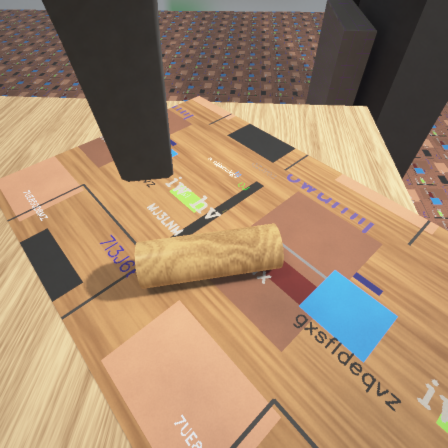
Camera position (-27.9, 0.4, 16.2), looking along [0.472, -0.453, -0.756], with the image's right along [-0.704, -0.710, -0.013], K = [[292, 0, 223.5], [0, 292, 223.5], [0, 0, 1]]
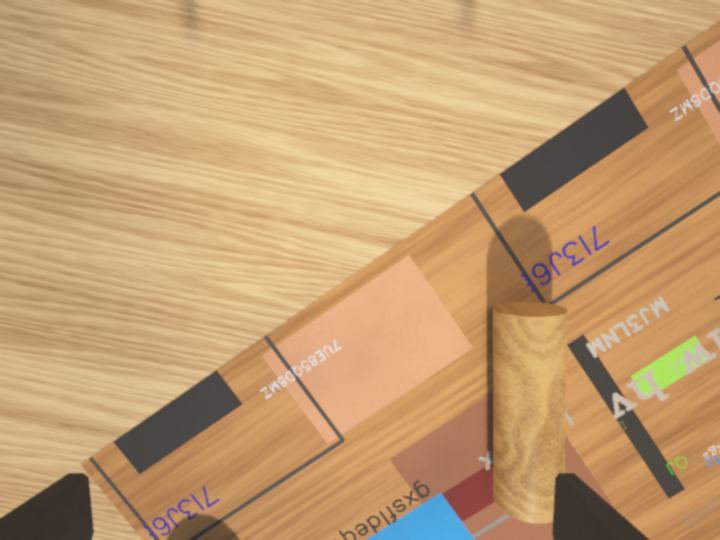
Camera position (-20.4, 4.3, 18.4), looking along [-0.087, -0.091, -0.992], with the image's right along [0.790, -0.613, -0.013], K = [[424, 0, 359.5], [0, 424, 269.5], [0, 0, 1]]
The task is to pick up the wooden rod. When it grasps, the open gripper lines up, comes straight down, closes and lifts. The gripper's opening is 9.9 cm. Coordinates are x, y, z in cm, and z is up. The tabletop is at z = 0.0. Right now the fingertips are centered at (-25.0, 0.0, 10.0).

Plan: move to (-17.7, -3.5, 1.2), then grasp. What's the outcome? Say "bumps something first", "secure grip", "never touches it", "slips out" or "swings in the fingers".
secure grip

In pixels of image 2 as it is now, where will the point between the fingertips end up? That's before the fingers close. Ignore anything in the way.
(534, 326)

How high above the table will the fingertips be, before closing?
1.2 cm

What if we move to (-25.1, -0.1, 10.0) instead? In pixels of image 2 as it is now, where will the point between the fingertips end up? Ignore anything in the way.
(320, 514)
